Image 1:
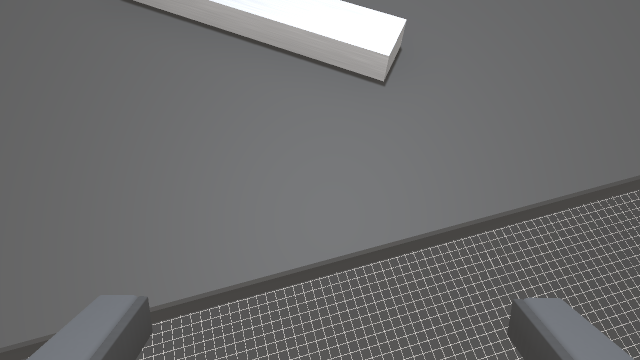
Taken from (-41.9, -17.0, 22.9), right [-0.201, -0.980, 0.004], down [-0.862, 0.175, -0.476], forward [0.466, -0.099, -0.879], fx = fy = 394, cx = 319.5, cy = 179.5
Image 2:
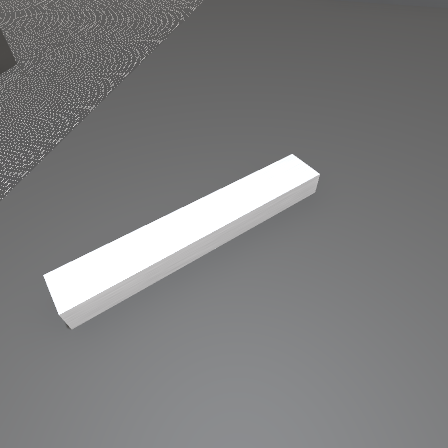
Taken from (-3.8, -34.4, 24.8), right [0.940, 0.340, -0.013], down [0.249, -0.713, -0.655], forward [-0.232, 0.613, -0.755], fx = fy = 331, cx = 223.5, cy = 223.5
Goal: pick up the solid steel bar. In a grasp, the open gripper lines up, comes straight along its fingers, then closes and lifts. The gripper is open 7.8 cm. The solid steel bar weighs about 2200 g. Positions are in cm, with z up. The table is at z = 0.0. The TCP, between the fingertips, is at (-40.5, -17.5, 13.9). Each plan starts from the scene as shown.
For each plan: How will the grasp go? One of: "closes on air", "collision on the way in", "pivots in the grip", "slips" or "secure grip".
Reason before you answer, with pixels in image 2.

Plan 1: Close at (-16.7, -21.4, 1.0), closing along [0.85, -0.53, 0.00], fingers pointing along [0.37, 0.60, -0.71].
Open fingertips: (119, 233) and (162, 291)
Their height above the table: 1.0 cm
Way in: clear.
The fingers overlap it by 2.7 cm from their tips.
Width at the pads: 4.2 cm
Once gripped, the pads press on it head-on.
Weight: about 2200 g
Center of mass: (199, 227)
That's more twist than the pads can resist.
Answer: pivots in the grip

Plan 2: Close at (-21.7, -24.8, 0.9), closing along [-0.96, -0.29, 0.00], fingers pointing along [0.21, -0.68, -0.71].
Open fingertips: (22, 274) and (112, 278)
Their height above the table: 0.9 cm
Way in: a finger hits the solid steel bar at (126, 244).
Answer: collision on the way in
